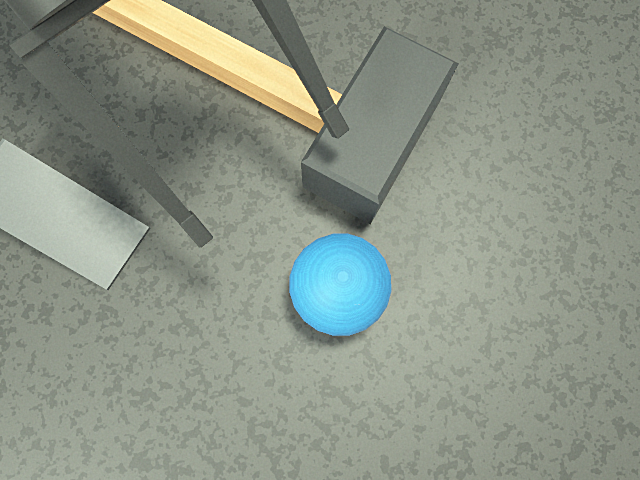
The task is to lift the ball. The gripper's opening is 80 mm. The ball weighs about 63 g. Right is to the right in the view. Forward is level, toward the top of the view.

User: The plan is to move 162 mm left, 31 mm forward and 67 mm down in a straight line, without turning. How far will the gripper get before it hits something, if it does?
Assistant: About 142 mm
